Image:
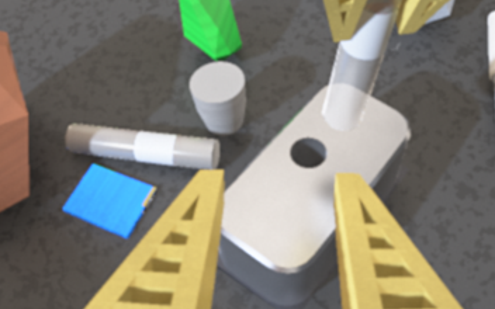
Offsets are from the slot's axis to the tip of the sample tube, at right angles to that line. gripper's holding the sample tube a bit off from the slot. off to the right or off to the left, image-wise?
to the right
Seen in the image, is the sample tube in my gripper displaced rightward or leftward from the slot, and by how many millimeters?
Rightward, 9.5 mm
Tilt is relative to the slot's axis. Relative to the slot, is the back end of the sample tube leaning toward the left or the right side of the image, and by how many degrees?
Toward the right side, 6 degrees
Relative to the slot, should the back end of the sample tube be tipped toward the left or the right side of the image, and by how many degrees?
Toward the left side, 6 degrees
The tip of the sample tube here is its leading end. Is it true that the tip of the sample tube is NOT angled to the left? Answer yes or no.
no
